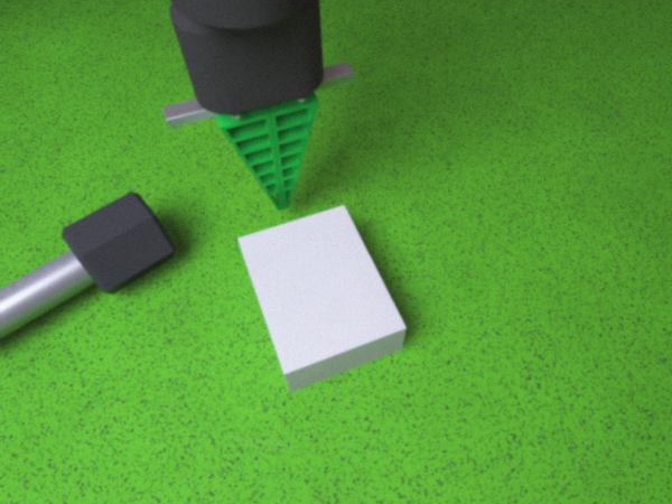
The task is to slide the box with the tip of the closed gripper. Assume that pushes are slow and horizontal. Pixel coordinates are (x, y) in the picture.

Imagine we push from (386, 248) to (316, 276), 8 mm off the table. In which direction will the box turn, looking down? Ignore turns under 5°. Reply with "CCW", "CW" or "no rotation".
CCW
